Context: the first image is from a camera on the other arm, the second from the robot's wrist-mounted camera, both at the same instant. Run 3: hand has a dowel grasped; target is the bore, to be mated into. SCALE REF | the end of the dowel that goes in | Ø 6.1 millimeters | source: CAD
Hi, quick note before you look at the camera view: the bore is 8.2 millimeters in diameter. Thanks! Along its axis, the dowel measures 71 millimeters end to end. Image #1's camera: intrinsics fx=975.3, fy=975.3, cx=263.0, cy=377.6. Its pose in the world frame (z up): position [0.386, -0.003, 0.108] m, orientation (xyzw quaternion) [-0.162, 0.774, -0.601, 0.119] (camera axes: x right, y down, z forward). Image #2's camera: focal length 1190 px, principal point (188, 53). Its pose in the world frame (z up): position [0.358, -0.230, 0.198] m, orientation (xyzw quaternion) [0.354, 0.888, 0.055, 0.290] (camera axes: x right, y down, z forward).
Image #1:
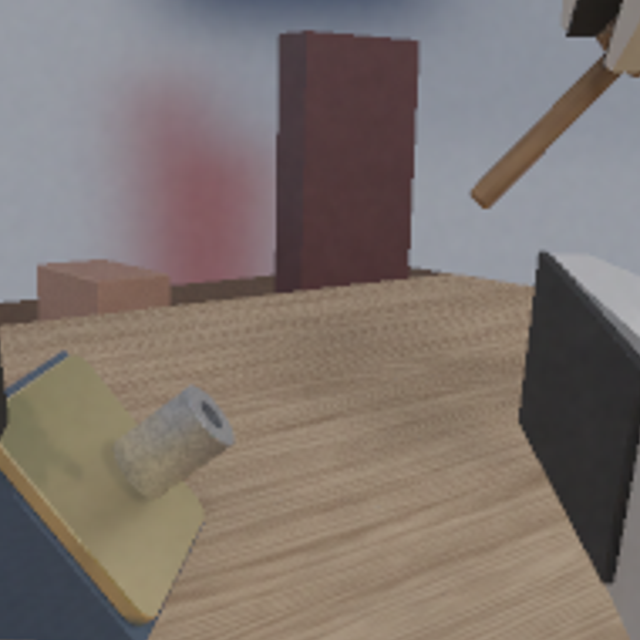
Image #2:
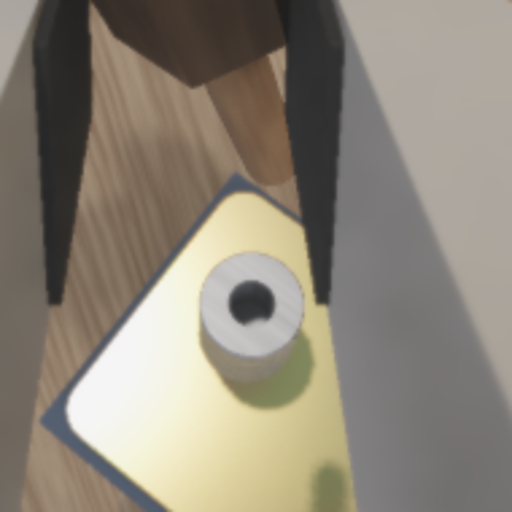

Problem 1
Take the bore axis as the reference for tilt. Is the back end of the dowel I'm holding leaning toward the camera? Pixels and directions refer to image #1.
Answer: No.
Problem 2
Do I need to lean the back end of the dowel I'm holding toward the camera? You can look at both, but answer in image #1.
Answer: Yes.
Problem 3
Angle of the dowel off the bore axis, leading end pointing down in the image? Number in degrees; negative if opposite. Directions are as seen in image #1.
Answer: +9
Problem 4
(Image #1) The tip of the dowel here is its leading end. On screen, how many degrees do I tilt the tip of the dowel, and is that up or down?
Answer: 9°, up
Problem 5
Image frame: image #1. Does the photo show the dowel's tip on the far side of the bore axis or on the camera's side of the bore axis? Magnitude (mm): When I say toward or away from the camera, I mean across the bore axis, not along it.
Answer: camera's side, 0.8 mm
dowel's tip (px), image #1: (477, 202)
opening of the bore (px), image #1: (211, 415)
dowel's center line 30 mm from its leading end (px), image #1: (574, 102)
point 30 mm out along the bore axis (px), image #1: (307, 345)
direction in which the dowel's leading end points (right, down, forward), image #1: [-0.69, 0.71, 0.16]
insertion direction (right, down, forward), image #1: [-0.78, 0.57, 0.25]
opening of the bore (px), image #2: (251, 303)
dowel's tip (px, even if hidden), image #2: (272, 160)
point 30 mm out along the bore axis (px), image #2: (261, 257)
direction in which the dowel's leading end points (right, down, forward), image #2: [0.18, 0.36, 0.92]
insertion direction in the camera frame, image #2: [0.00, 0.42, 0.91]
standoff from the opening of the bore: 81.5 mm
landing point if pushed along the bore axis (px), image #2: (241, 321)
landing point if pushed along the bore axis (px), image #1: (202, 404)
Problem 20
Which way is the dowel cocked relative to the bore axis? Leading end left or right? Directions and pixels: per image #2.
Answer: right
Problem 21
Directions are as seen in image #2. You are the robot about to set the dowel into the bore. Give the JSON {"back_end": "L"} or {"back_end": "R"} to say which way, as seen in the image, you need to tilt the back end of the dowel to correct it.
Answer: {"back_end": "R"}
